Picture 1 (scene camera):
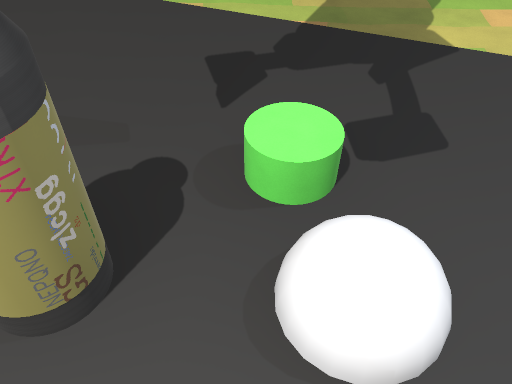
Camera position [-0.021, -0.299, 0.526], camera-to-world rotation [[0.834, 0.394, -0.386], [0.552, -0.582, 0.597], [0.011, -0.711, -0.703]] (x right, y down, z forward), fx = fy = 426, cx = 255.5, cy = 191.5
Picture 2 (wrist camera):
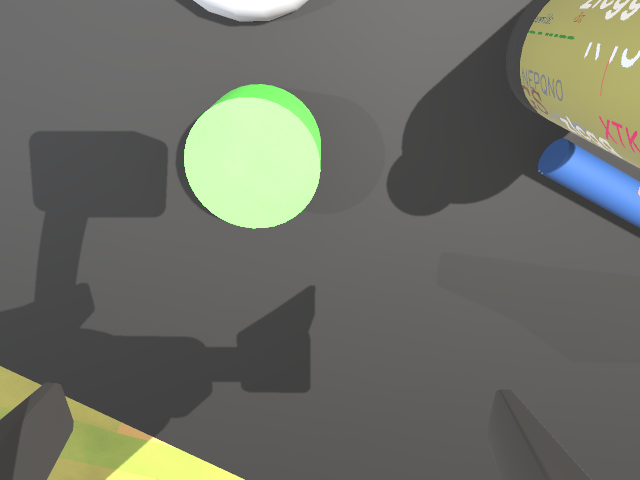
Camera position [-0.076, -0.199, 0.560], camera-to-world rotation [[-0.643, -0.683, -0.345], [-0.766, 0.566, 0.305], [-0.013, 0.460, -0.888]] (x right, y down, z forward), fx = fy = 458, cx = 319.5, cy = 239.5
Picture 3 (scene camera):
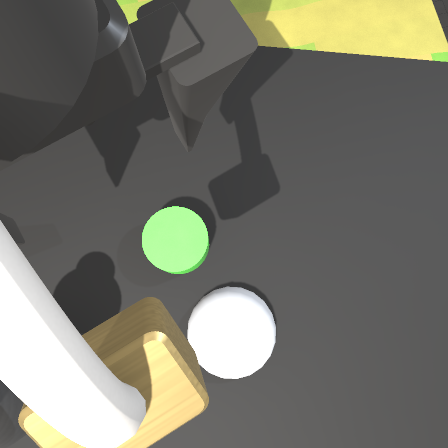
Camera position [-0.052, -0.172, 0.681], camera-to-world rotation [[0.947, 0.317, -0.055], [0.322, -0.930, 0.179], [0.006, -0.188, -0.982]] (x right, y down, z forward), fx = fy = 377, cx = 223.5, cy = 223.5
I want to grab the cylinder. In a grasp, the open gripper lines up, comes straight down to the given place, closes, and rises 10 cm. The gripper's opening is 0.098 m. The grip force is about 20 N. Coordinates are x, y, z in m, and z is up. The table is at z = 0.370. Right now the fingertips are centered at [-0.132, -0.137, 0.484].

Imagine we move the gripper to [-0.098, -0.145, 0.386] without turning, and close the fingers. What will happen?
It's held firmly, and lifts cleanly.
